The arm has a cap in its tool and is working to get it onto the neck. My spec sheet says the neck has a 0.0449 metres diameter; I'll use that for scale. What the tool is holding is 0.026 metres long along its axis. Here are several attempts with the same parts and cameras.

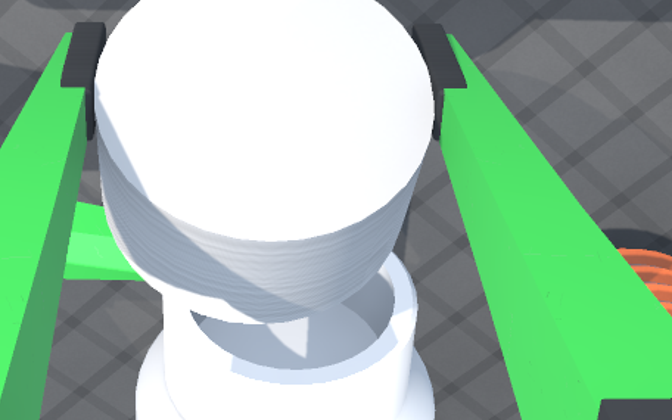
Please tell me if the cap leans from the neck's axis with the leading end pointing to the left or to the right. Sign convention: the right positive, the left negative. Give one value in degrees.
-3.1
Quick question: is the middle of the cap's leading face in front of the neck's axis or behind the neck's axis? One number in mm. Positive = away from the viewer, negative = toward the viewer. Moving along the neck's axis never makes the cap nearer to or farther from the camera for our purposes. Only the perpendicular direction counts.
-0.5
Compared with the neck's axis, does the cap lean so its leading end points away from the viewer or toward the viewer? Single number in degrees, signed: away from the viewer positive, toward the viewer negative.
20.9
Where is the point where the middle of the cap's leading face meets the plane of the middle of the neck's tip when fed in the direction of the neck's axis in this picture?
(251, 288)

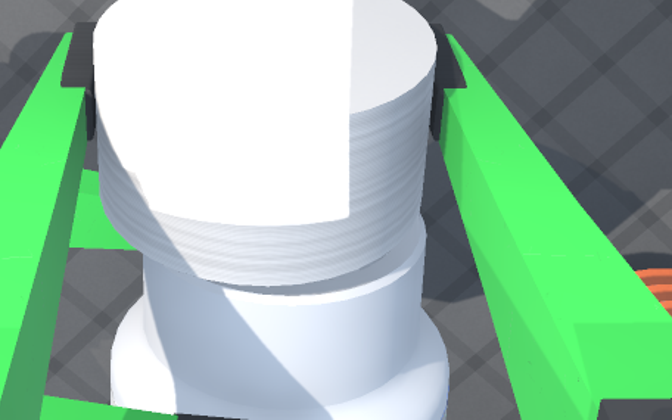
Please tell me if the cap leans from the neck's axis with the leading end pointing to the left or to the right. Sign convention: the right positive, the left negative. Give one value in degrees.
-0.2
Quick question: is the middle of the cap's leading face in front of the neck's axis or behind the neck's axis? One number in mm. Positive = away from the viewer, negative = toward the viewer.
0.2
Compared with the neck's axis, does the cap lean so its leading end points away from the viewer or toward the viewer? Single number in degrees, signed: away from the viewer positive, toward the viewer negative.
6.0
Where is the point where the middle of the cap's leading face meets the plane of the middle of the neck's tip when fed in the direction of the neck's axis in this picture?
(259, 214)

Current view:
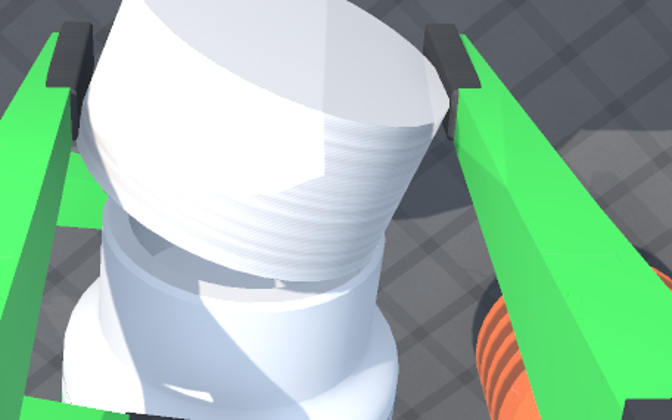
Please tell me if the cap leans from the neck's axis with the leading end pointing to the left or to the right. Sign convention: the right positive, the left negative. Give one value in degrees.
-17.3
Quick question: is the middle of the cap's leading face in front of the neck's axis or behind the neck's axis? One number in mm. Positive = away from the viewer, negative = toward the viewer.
-0.6
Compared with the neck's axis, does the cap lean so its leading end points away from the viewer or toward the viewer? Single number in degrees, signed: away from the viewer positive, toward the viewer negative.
-2.9
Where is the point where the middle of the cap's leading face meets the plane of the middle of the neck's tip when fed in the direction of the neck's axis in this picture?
(225, 214)

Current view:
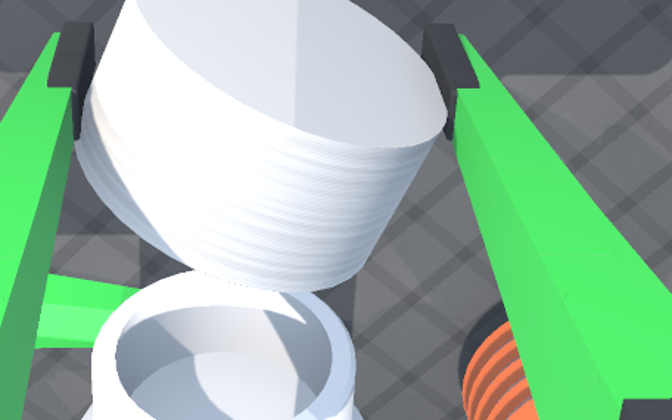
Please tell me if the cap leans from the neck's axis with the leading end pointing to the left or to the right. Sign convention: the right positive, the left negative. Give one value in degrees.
-21.7
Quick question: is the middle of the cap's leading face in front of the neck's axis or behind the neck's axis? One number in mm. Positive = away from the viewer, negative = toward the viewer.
0.4
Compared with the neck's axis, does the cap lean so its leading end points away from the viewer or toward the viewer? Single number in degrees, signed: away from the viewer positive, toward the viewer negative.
0.5
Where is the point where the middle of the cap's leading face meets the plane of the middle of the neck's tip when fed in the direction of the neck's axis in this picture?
(224, 348)

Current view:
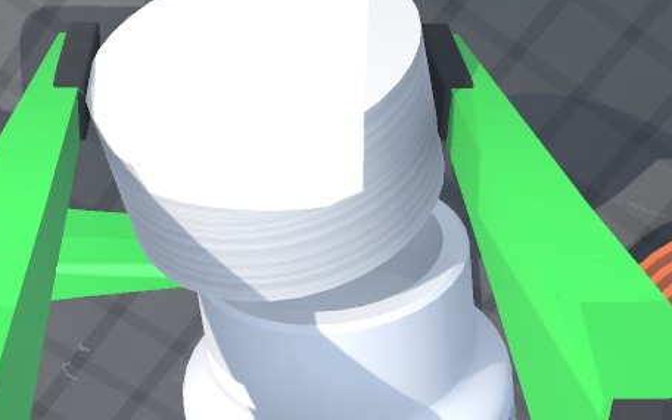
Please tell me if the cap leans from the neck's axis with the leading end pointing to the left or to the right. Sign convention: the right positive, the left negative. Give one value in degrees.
5.6
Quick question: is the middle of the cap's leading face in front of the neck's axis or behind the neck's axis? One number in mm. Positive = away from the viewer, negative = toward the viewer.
-0.4
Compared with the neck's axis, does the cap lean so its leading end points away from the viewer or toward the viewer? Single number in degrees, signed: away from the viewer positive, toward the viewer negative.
11.4
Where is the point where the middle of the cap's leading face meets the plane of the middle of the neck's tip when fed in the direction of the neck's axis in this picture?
(294, 246)
